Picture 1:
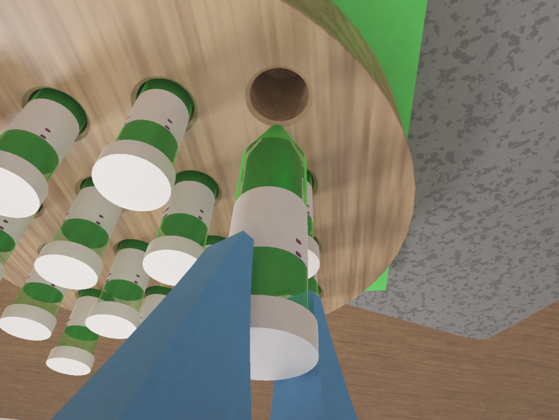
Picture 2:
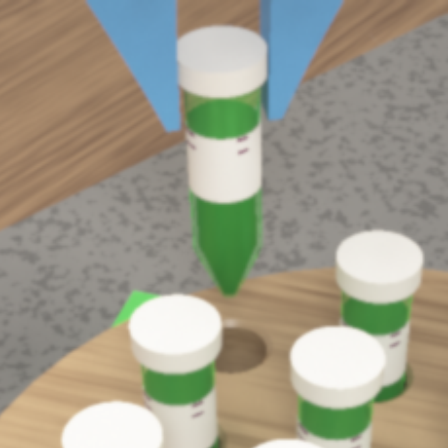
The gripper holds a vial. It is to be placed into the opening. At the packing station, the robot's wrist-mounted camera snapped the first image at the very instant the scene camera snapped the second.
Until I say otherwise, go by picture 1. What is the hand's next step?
It's lined up and straight, so slide it straight in.

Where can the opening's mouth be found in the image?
(279,98)

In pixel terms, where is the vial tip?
(276,130)

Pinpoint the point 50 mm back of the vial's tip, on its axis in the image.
(269,221)

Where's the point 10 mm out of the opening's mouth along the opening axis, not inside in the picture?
(278,110)

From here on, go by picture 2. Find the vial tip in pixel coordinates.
(229,292)

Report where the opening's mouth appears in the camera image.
(231,345)

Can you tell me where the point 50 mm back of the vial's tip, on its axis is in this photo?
(224,172)

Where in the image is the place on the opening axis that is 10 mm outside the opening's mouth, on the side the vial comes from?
(230,324)

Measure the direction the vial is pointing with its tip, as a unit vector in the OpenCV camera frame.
[0.01, 0.70, 0.72]

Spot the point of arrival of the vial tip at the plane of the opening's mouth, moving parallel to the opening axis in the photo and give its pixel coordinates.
(230,345)

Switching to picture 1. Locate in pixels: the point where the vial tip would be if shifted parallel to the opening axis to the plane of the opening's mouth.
(279,98)
